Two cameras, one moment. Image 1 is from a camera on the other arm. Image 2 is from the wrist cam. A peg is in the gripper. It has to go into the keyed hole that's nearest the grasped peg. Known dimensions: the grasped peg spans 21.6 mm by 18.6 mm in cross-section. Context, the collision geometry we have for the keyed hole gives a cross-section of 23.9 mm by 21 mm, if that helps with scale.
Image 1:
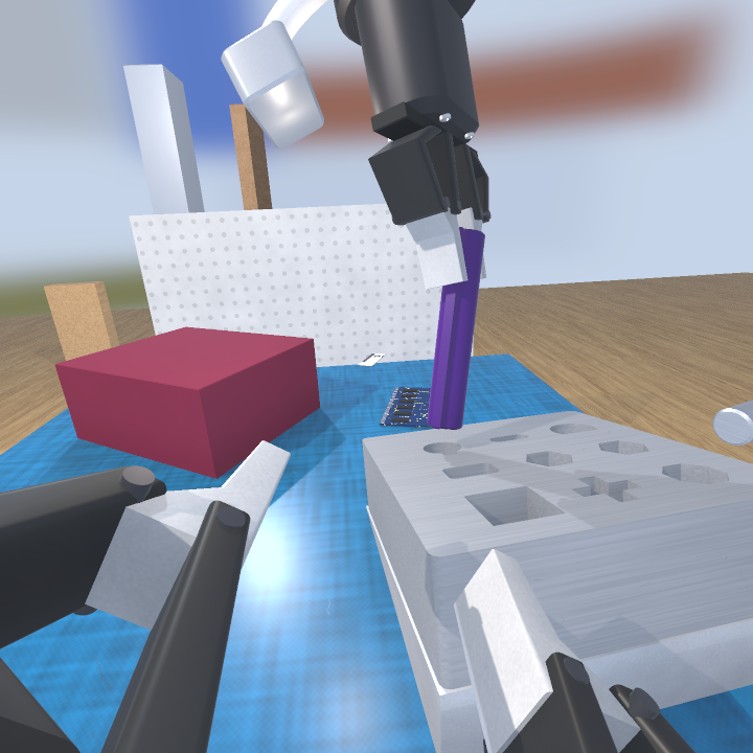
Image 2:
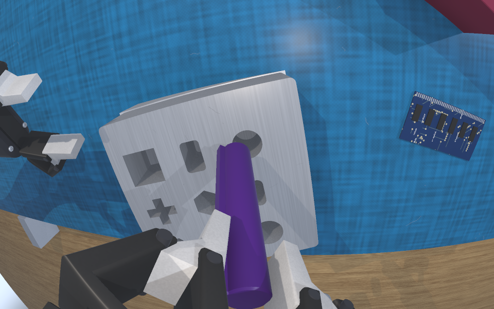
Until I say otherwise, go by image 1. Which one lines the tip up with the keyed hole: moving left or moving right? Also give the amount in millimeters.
left, 1.9 mm

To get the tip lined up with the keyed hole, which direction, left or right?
left

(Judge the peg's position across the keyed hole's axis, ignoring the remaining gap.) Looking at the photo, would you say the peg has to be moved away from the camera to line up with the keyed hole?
Yes

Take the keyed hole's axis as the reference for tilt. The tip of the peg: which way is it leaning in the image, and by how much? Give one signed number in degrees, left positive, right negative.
10°

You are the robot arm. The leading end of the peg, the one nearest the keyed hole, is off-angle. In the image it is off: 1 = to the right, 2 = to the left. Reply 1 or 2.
2

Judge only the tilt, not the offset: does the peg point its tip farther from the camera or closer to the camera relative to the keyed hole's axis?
closer

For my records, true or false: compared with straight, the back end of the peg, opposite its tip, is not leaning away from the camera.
False

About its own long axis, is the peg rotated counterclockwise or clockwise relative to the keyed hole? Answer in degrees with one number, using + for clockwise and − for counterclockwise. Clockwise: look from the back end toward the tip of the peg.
+41
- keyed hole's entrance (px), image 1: (442, 447)
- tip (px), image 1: (444, 426)
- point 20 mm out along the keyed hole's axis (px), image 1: (439, 411)
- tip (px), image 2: (235, 154)
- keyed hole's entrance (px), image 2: (247, 144)
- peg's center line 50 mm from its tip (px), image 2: (240, 208)
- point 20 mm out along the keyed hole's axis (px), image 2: (248, 155)
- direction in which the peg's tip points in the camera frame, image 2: [-0.07, -0.54, 0.84]
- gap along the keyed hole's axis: 13.9 mm
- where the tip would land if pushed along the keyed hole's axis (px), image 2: (236, 146)
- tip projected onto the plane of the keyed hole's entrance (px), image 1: (446, 451)

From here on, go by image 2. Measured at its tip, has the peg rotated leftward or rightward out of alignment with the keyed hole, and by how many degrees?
Leftward, 3°

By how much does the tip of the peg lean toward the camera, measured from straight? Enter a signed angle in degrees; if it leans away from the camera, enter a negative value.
11°

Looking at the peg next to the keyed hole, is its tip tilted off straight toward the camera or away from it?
Its tip is tilted off toward the camera.
